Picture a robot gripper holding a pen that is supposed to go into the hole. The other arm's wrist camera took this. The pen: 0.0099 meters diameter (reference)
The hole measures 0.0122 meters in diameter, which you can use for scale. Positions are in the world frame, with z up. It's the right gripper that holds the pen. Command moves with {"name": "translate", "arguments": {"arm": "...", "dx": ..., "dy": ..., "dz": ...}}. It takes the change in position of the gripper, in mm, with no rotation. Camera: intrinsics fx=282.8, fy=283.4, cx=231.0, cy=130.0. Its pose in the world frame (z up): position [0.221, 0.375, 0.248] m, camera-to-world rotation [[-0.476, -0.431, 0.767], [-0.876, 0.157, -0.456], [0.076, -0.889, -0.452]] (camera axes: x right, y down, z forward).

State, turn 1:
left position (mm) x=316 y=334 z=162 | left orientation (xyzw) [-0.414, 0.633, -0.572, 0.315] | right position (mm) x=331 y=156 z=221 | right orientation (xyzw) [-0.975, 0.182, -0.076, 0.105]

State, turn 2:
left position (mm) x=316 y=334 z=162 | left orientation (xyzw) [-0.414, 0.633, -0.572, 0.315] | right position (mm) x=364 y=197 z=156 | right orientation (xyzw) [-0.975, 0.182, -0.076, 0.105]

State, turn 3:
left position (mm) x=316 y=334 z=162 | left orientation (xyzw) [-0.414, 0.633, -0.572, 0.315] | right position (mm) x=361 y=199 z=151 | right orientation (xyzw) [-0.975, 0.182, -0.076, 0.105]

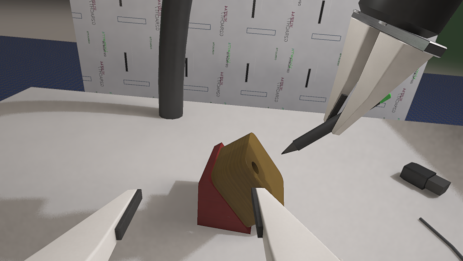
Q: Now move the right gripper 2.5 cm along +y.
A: {"name": "translate", "arguments": {"arm": "right", "dx": 0, "dy": 25, "dz": 0}}

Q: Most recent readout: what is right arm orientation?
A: [-0.975, 0.182, -0.076, 0.105]
